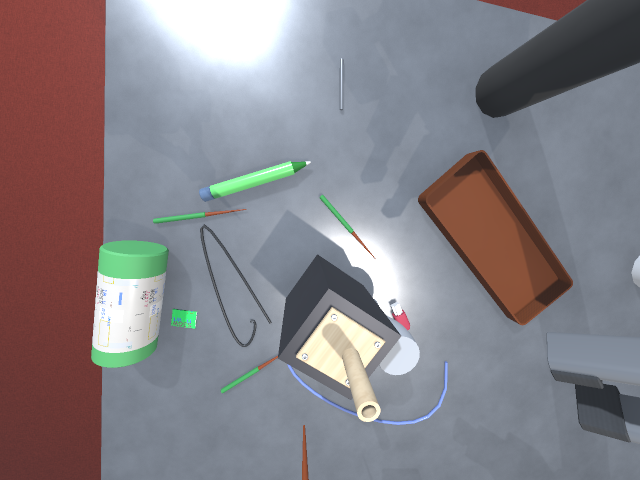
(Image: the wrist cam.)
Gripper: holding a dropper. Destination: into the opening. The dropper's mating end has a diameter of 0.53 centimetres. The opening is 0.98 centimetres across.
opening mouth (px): (368, 411)
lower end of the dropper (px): (304, 425)
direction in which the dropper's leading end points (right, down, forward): [-0.07, -0.16, 0.98]
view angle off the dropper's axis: 48°
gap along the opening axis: 18 mm
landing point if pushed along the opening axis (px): (303, 397)
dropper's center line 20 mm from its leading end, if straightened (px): (305, 467)

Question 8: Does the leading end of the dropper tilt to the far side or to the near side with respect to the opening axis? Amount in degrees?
0°

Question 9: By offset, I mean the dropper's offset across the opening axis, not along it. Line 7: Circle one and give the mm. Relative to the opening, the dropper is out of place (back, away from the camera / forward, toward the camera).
Forward, toward the camera, 20 mm

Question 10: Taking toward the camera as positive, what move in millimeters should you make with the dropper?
-20 mm
